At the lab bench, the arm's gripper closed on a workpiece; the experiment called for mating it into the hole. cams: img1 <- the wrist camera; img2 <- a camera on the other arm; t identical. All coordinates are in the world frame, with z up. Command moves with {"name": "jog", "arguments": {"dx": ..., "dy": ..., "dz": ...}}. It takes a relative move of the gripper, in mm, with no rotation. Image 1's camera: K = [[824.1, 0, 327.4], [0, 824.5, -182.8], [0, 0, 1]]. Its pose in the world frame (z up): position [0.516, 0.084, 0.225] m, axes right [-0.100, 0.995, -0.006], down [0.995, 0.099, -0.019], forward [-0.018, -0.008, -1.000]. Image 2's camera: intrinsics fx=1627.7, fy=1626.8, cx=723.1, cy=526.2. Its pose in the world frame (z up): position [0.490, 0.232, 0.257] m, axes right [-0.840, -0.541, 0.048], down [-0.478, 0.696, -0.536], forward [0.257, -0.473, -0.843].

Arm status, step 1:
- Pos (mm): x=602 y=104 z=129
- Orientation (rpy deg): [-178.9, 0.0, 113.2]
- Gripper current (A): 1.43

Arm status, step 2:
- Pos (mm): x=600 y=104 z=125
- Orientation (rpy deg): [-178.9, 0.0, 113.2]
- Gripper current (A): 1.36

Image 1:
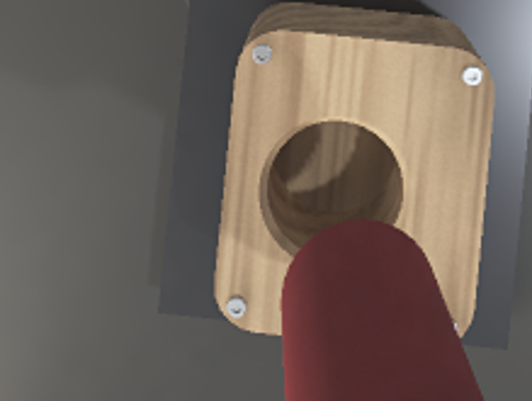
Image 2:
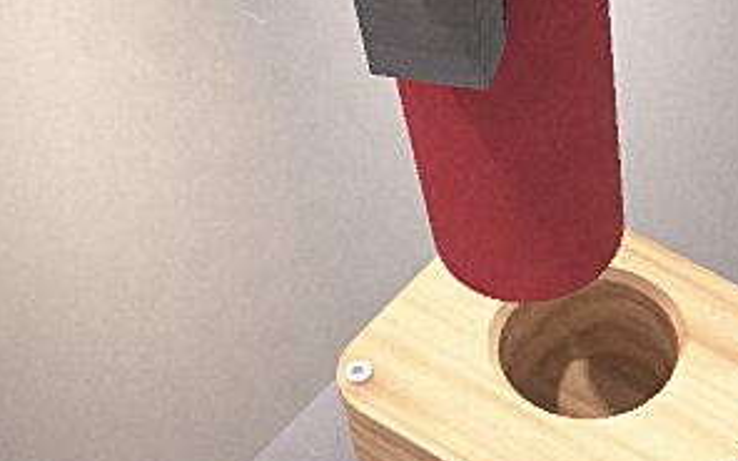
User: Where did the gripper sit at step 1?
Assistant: x=602 y=104 z=129
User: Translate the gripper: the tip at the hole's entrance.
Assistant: {"name": "jog", "arguments": {"dx": -7, "dy": -5, "dz": -27}}
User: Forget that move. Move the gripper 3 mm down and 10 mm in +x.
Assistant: {"name": "jog", "arguments": {"dx": 10, "dy": 0, "dz": -3}}
